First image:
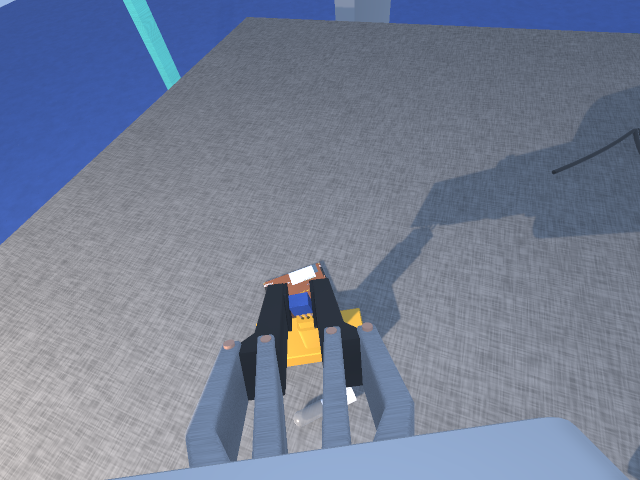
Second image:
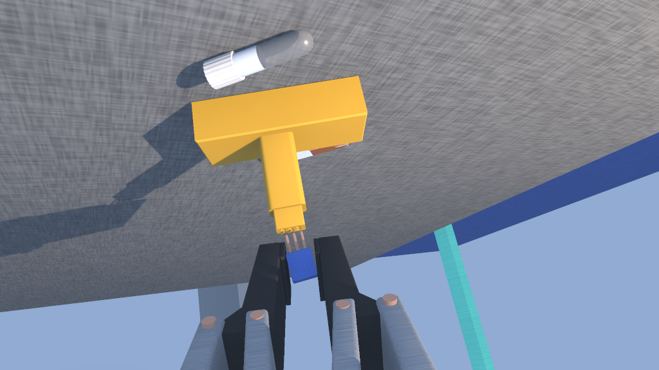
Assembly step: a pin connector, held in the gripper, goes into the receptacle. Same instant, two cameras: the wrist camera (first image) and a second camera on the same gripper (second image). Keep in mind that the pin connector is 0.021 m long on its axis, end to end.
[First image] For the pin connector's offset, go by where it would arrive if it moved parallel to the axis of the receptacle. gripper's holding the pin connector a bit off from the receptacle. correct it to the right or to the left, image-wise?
to the right

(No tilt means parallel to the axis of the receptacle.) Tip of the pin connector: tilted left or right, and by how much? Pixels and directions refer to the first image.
Right by 5°

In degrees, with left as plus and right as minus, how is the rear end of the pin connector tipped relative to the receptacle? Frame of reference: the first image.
+5°
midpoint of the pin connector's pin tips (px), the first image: (306, 313)
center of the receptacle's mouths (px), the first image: (308, 314)
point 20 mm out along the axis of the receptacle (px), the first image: (303, 301)
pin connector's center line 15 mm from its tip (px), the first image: (300, 304)
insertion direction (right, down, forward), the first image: [0.09, 0.57, 0.81]
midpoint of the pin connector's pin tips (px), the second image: (293, 234)
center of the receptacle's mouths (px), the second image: (291, 229)
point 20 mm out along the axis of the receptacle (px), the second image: (298, 272)
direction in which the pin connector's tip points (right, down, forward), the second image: [-0.28, -0.91, 0.32]
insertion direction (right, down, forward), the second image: [-0.18, -0.93, 0.33]
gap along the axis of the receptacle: 3 mm
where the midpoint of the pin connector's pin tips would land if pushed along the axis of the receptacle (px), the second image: (292, 229)
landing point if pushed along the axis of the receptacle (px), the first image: (306, 315)
